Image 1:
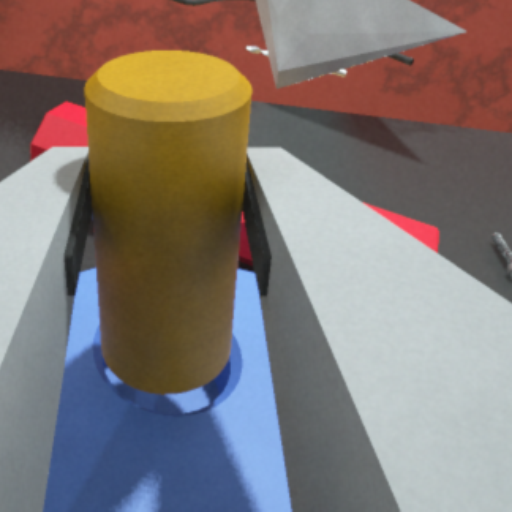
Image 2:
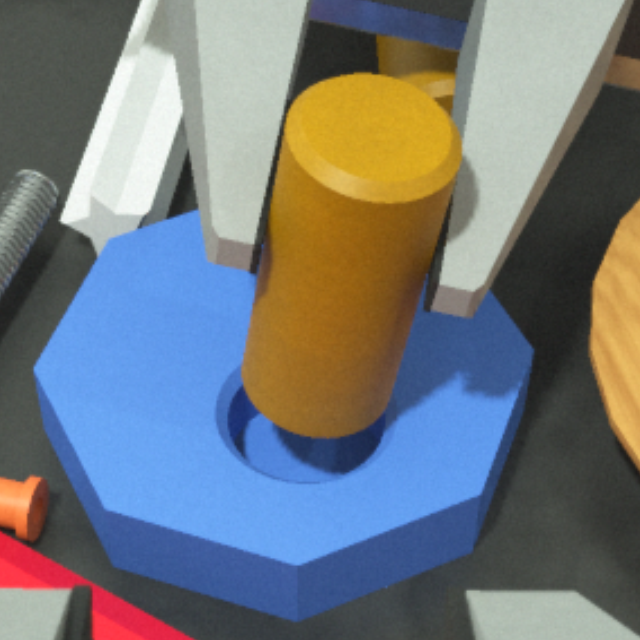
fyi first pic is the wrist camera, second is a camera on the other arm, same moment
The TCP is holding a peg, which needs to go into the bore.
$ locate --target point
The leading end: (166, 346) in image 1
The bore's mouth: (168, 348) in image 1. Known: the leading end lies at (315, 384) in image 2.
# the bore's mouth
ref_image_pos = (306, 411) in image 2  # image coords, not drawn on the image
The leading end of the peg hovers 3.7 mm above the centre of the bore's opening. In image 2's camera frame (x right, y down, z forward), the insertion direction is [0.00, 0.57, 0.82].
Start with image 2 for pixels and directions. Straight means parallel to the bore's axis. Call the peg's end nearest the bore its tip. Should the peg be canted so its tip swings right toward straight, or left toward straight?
Right
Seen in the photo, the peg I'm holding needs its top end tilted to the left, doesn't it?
Yes
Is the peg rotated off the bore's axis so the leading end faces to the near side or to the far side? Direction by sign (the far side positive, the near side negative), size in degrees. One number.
+1.5
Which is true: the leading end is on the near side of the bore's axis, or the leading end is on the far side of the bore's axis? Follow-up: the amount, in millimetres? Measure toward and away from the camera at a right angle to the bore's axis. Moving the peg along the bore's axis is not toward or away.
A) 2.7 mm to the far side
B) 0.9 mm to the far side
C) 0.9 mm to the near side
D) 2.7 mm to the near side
A
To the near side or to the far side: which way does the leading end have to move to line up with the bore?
near side
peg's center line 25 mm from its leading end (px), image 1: (167, 244)
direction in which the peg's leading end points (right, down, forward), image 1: [-0.01, 0.89, 0.46]
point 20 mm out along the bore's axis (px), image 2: (307, 329)
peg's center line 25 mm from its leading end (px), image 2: (339, 282)
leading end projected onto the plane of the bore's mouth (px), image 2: (314, 398)
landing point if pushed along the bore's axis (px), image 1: (163, 359)
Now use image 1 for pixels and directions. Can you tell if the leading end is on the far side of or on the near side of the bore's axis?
near side
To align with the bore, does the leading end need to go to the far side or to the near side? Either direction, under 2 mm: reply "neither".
far side
